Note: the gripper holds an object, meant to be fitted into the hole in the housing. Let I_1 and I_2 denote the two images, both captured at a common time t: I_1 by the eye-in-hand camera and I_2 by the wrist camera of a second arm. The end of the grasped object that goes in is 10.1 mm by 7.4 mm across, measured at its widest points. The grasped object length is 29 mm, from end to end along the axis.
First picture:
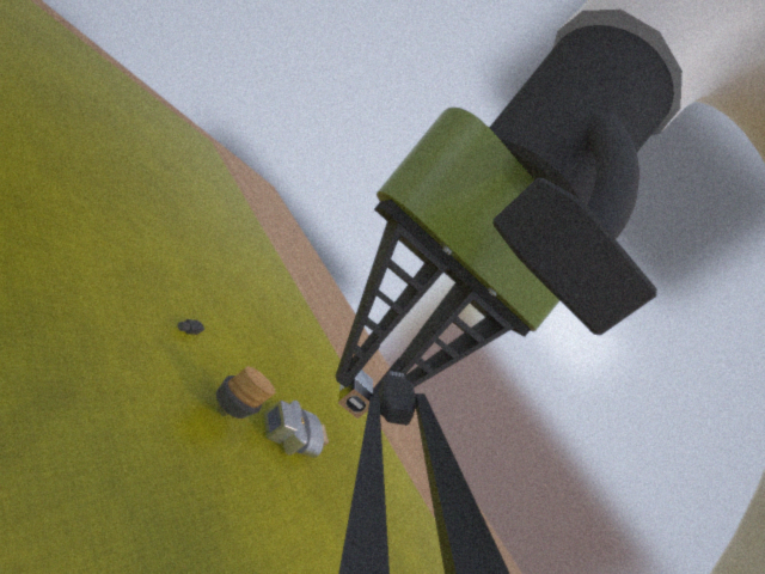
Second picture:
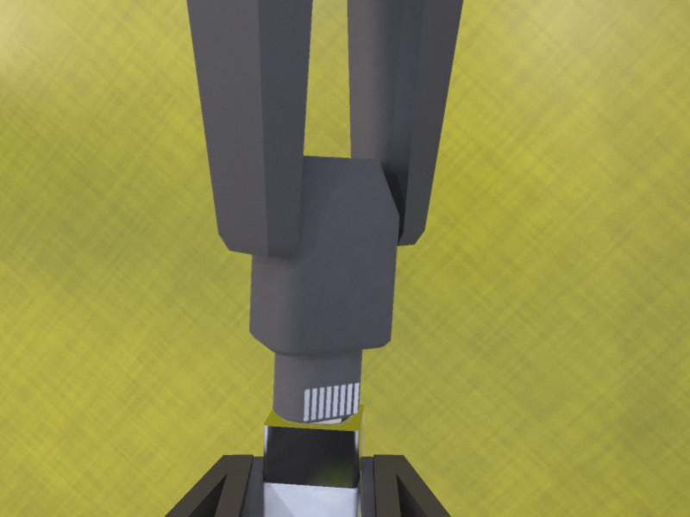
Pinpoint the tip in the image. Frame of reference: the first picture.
[394, 378]
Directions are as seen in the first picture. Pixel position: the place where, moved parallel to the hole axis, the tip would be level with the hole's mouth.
[393, 364]
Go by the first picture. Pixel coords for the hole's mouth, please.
[356, 404]
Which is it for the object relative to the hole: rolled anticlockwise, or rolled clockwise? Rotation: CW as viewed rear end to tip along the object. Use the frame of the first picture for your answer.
Anticlockwise
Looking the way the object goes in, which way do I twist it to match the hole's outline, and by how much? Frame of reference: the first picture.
Clockwise, 34°
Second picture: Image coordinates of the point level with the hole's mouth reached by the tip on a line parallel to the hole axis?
[314, 506]
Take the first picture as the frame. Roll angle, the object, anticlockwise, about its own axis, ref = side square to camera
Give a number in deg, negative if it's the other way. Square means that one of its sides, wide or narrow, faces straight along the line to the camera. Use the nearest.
-20
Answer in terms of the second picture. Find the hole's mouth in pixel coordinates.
[316, 414]
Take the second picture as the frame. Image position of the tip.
[316, 409]
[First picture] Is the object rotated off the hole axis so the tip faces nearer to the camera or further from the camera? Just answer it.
Further
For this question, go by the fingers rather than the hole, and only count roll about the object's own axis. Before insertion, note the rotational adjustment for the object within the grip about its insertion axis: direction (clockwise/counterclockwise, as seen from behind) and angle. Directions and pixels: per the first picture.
Counterclockwise, 15°
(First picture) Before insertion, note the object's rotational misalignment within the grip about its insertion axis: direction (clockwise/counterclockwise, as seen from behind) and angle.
Clockwise, 15°
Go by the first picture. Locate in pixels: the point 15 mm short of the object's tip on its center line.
[397, 397]
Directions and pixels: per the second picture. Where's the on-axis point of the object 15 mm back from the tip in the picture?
[322, 280]
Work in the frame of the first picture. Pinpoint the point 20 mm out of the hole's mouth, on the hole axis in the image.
[354, 431]
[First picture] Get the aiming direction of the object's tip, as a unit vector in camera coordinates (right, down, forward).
[-0.07, -0.34, 0.94]
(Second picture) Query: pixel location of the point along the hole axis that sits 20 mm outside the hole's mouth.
[318, 292]
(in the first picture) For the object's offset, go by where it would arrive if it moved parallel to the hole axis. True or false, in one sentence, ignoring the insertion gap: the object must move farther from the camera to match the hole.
True, it must move farther from the camera.
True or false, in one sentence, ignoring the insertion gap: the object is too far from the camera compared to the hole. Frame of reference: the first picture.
False, it is not too far from the camera.
